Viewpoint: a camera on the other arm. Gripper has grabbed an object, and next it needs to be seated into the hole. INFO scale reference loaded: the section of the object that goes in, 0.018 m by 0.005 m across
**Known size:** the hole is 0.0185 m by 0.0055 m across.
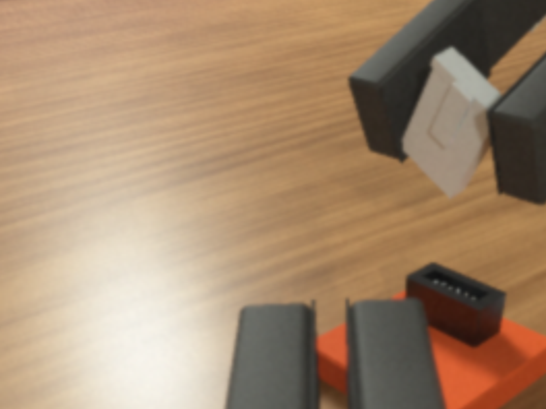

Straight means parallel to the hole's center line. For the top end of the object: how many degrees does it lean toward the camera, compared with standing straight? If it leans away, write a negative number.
+28.3°
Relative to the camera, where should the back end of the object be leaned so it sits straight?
Away from the camera
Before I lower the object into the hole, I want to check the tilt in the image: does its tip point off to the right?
No
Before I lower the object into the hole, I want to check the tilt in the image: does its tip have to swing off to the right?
Yes
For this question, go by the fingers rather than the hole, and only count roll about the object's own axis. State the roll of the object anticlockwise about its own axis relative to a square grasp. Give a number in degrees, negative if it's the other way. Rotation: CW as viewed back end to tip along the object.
-3.5
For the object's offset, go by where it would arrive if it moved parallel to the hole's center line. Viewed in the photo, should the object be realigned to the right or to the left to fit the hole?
Right
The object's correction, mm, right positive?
8.4 mm
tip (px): (431, 168)
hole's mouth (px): (455, 284)
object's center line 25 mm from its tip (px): (471, 91)
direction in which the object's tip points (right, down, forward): [-0.15, 0.37, 0.92]
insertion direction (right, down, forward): [0.04, 0.80, 0.61]
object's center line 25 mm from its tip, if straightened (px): (440, 57)
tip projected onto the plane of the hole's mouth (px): (422, 285)
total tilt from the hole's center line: 32.5°
